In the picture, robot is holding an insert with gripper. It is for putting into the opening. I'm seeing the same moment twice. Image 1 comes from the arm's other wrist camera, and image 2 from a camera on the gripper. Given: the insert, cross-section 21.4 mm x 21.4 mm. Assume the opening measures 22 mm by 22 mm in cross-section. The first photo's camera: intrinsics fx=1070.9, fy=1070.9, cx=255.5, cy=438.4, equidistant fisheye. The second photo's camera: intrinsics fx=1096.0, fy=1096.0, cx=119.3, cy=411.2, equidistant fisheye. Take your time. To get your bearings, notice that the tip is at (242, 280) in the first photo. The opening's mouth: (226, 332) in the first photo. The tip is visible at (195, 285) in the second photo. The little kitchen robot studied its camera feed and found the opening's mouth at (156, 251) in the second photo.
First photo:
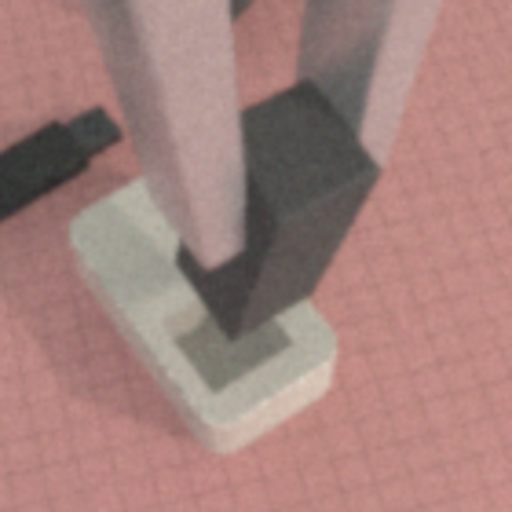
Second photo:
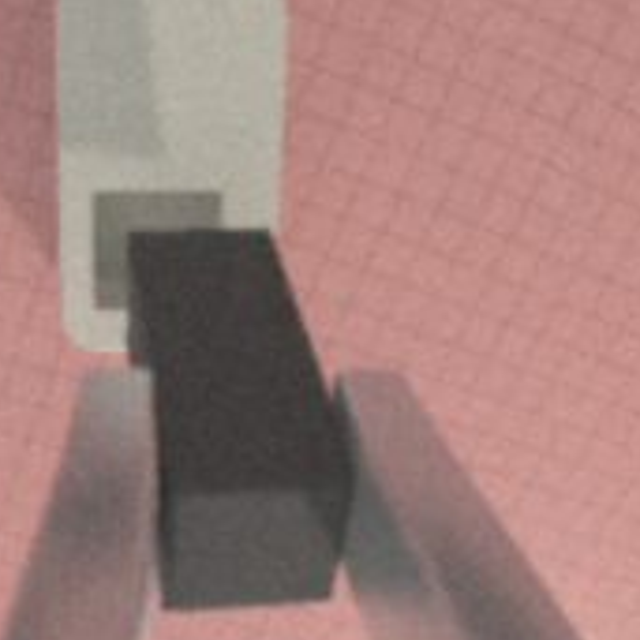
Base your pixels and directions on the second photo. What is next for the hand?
Tilt the insert's tail end 3° to the left and 10° nearer to the camera, pivoting on its tip. Move the insert 5.5 mm to the left and 0.5 mm further from the camera. Then push it straight in.
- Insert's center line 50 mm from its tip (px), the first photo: (289, 165)
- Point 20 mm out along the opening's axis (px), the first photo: (225, 290)
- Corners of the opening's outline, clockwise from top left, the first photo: (159, 321), (238, 273), (294, 343), (213, 395)
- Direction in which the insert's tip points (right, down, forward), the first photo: [-0.17, 0.26, 0.95]
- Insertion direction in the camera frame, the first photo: [-0.01, 0.35, 0.94]
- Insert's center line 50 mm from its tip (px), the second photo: (248, 513)
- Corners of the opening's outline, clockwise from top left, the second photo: (91, 190), (223, 191), (218, 310), (92, 310)
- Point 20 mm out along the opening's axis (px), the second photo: (160, 300)
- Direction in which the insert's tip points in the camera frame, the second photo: [-0.08, -0.64, 0.77]
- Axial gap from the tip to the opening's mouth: 16.9 mm
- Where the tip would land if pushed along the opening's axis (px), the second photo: (188, 245)
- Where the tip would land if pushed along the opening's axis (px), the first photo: (242, 316)
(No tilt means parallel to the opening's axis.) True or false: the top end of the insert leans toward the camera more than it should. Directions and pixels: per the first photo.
True
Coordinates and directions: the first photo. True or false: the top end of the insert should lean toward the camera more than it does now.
False
